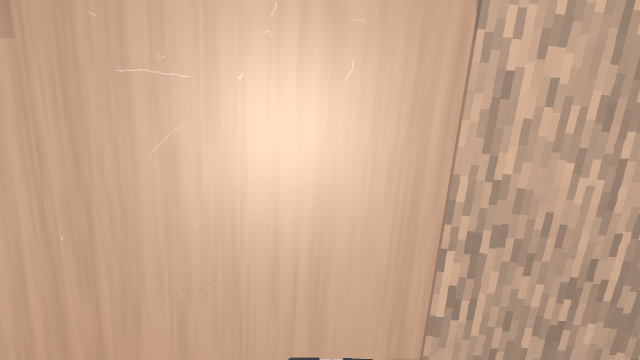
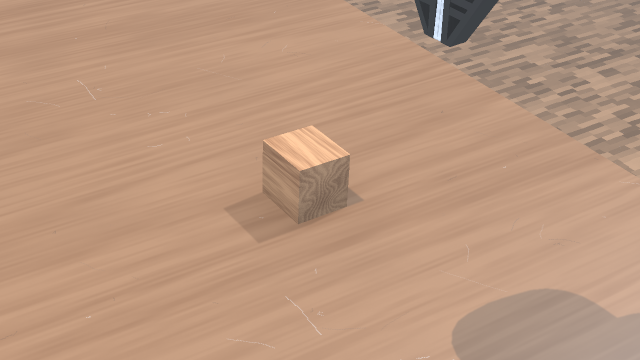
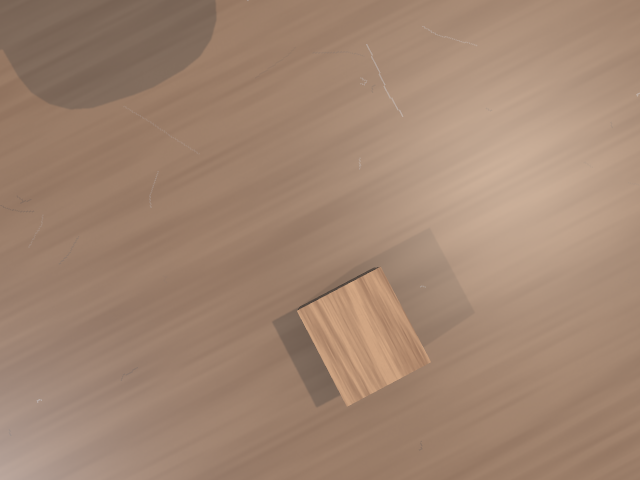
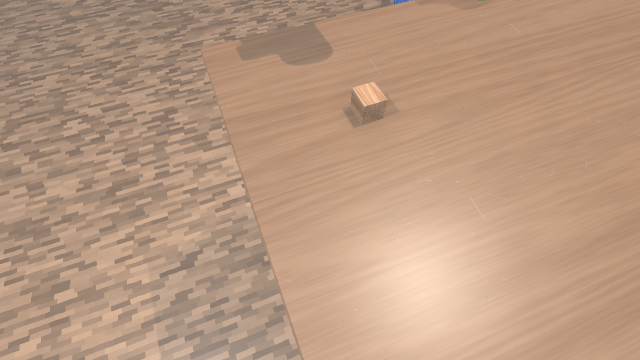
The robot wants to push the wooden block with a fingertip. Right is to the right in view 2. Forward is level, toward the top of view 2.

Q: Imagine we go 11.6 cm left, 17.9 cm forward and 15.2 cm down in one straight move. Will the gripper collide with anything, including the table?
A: No.
